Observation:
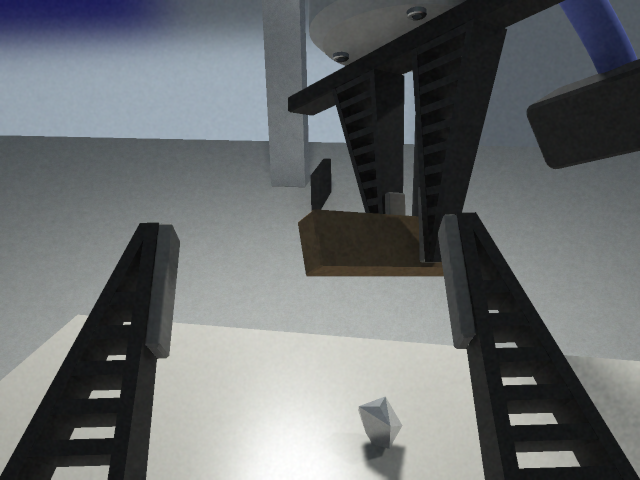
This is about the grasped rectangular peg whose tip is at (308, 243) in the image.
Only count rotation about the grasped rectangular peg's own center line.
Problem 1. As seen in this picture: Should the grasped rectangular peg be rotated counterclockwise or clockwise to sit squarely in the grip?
clockwise
